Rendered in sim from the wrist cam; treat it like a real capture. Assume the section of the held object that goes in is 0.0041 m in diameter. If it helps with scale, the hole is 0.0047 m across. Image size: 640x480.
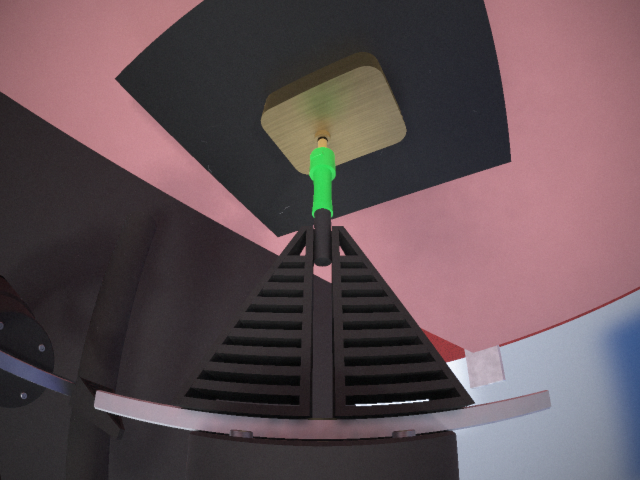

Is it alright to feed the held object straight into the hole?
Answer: Yes. It's lined up and straight, so slide it straight in.
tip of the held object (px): (322, 142)
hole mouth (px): (322, 140)
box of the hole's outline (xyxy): [317, 136, 327, 144]
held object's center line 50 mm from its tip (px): (322, 231)
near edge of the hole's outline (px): (322, 136)
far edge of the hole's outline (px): (322, 144)
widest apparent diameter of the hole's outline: 10 px
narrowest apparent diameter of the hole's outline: 8 px
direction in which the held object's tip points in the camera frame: [0.00, -0.81, 0.59]
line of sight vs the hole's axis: 37°
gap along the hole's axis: 1.2 mm
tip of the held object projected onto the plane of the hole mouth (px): (322, 140)
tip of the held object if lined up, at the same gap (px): (322, 142)
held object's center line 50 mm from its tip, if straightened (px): (322, 231)
